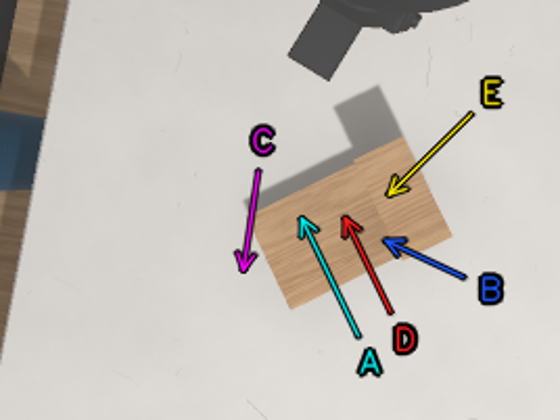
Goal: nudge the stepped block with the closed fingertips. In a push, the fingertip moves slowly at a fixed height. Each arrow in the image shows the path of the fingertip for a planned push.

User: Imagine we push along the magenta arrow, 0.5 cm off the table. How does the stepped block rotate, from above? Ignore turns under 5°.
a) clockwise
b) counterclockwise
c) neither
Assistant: b
